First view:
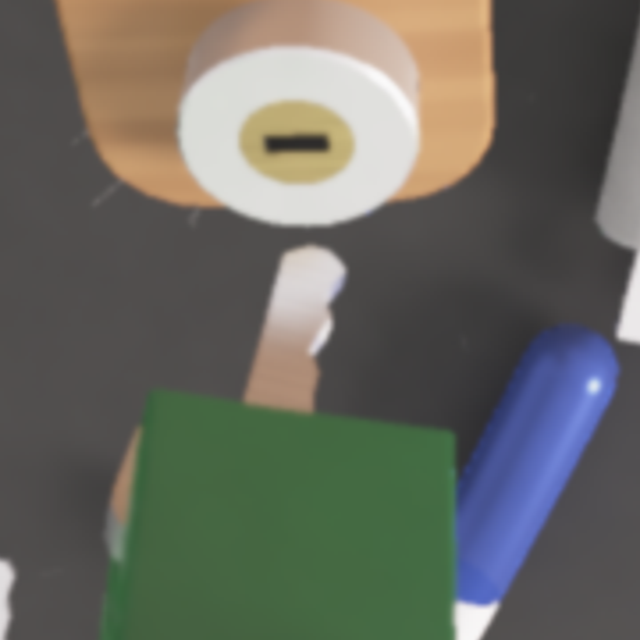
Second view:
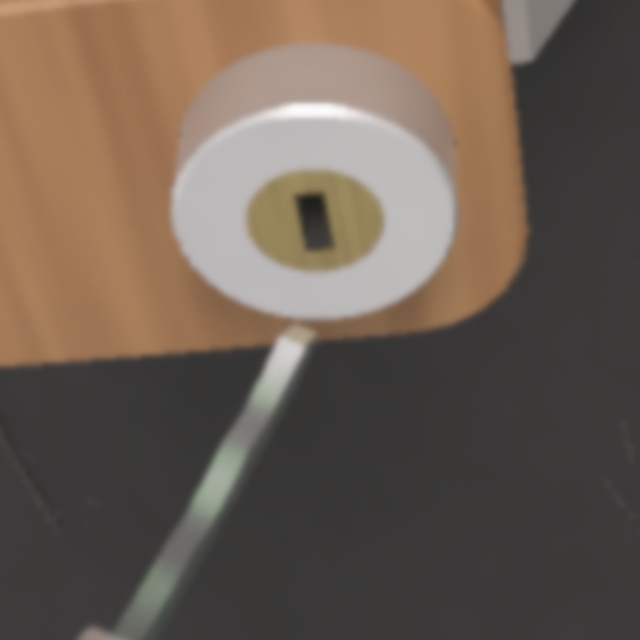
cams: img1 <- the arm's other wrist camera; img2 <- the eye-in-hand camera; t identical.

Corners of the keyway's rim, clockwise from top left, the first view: (262, 135), (328, 132), (331, 151), (265, 153)

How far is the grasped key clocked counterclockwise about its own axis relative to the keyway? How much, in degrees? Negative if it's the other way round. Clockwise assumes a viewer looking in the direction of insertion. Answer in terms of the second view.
-17
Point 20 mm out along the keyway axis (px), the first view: (282, 288)
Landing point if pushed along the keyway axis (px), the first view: (326, 141)

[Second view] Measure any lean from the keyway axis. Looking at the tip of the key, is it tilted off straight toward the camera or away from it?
Toward
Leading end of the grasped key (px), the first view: (317, 257)
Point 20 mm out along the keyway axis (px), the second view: (308, 397)
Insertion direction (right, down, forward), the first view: [0.11, -0.59, 0.80]
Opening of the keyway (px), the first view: (296, 143)
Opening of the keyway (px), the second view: (314, 221)
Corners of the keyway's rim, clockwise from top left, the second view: (293, 193), (324, 190), (335, 248), (305, 251)
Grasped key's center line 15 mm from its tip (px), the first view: (300, 332)
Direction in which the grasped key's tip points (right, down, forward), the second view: [0.50, -0.67, 0.55]
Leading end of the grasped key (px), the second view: (303, 335)
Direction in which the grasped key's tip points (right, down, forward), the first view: [0.16, -0.26, 0.95]

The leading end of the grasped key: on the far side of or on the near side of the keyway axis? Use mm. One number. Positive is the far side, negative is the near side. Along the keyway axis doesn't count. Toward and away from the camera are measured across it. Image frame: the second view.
-3

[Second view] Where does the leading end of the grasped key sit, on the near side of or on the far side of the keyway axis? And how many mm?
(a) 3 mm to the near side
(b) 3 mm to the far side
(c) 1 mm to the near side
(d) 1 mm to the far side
a
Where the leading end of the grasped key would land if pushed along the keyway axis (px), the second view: (308, 195)
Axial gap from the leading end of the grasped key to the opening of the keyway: 16 mm

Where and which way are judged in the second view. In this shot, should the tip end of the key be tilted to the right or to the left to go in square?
It should be tilted to the left.

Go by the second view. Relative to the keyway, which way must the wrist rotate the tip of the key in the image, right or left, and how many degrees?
Left, 21 degrees

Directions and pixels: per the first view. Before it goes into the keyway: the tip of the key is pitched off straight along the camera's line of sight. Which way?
Away from the lens

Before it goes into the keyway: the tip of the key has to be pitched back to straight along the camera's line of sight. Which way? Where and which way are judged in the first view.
Toward the lens
